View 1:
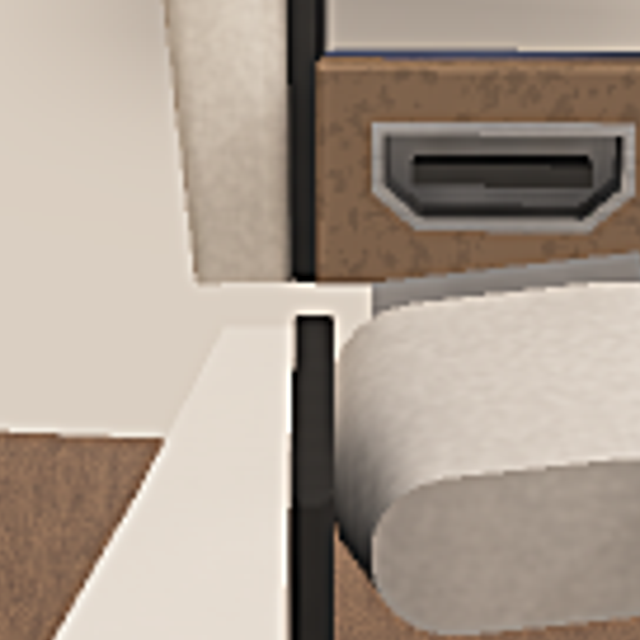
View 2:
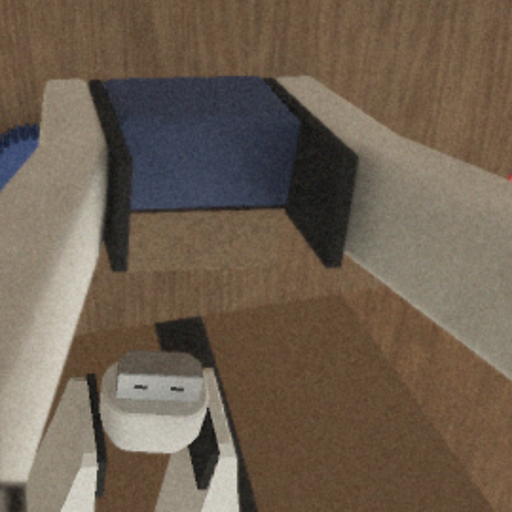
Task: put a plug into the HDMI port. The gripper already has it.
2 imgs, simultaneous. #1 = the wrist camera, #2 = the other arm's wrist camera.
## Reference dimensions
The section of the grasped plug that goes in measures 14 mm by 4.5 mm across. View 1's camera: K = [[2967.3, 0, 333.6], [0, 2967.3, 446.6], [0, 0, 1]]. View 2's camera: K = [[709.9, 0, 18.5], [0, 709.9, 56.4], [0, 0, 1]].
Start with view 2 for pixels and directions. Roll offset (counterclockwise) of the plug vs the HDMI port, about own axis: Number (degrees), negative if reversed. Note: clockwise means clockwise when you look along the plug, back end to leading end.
7
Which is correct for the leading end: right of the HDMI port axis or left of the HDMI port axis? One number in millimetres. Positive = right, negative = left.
-1
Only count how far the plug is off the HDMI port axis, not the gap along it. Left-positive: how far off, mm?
1 mm
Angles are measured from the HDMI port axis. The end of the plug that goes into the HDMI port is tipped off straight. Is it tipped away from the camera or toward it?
toward
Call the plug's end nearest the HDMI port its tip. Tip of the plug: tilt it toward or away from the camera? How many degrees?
Away, 17°
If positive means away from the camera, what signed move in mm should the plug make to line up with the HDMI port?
-4 mm
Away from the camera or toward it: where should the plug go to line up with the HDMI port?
Toward it
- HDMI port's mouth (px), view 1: (502, 177)
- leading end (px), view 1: (509, 304)
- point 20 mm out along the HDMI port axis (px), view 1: (506, 207)
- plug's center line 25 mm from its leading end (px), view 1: (539, 534)
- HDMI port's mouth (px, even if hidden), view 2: (181, 240)
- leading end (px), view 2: (160, 363)
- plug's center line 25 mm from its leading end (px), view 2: (147, 426)
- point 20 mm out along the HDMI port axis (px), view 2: (170, 344)
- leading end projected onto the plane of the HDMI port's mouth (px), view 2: (174, 223)
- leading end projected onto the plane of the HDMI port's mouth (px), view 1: (503, 246)
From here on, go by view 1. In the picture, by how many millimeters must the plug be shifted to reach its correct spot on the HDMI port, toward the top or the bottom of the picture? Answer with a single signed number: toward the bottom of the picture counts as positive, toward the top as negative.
-4 mm
